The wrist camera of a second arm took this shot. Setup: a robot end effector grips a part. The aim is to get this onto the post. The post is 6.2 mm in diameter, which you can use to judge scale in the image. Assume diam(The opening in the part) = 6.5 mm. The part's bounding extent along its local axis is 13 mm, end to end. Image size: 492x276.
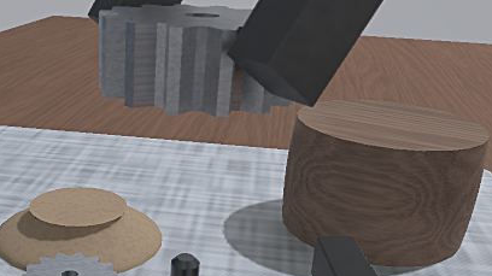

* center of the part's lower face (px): x=196, y=91
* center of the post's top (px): x=185, y=257
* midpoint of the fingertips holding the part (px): x=182, y=54
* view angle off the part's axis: 77°
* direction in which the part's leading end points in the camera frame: [-0.03, 0.90, 0.43]
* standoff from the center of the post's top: 35.2 mm
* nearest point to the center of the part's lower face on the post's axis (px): x=196, y=91
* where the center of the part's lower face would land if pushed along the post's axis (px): x=185, y=256
